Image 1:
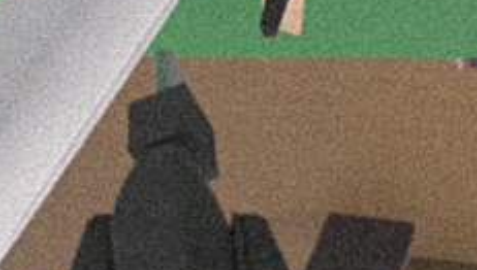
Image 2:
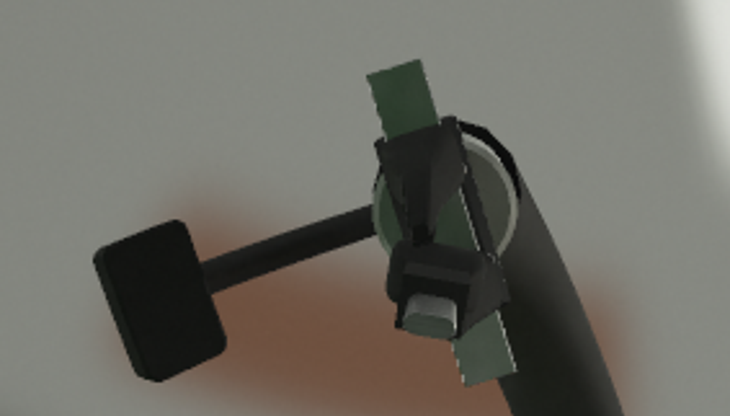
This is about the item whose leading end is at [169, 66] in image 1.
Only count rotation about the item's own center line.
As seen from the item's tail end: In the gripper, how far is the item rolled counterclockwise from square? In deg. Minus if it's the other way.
+28
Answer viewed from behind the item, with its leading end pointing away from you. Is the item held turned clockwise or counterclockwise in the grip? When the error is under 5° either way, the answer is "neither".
Counterclockwise
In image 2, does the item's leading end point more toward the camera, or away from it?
Toward
